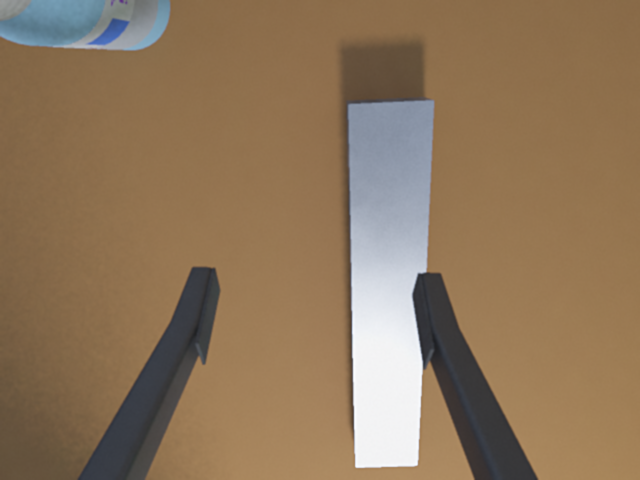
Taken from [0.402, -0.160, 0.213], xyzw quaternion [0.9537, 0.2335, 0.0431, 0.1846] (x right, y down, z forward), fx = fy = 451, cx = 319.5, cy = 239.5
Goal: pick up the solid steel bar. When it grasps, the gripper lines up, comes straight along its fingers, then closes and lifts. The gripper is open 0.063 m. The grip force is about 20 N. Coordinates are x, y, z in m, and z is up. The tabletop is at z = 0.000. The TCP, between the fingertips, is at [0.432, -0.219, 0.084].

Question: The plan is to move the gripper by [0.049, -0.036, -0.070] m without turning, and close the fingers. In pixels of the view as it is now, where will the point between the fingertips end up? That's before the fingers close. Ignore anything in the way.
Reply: [371, 314]

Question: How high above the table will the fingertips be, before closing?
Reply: 0.014 m

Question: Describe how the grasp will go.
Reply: It's held firmly, and lifts cleanly.
